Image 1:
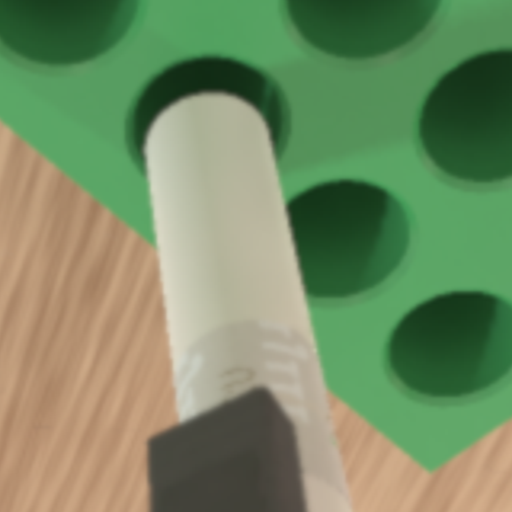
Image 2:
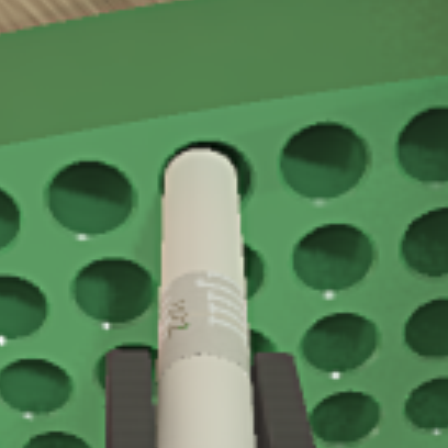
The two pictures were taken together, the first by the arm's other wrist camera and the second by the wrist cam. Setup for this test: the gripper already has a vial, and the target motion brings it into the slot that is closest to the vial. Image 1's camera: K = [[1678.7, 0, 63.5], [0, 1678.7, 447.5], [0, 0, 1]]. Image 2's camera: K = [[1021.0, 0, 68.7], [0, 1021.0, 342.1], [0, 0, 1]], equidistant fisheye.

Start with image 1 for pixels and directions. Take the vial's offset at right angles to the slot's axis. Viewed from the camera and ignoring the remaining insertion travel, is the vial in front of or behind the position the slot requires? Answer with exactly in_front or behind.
behind
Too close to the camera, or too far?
Too far.
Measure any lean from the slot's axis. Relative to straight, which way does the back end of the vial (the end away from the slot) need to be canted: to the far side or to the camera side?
Camera side
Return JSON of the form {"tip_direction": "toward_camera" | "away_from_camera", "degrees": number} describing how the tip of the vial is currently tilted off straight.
{"tip_direction": "toward_camera", "degrees": 2}
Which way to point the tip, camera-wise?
Away from the camera.
